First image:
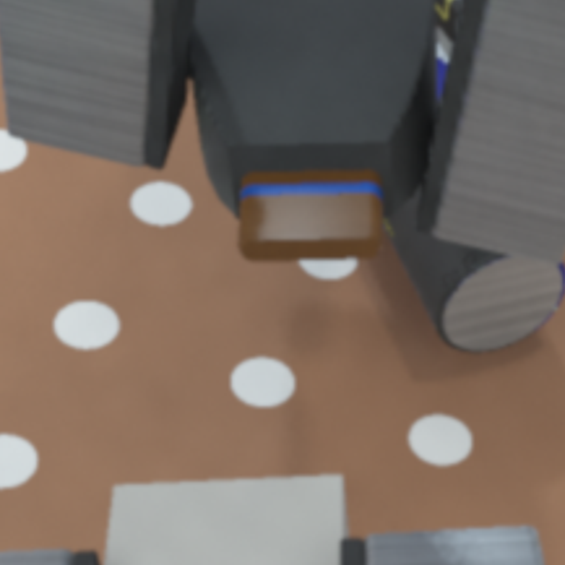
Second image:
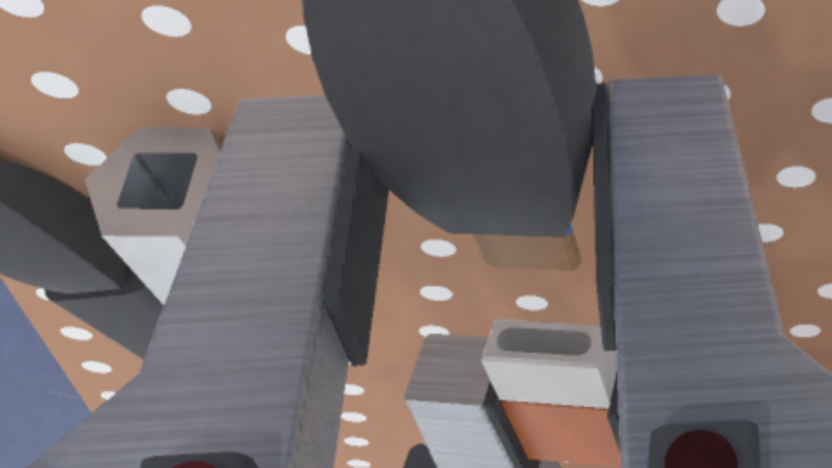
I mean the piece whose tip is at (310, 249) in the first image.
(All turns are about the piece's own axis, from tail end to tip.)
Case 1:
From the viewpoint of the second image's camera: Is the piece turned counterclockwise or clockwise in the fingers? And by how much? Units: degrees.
12° clockwise
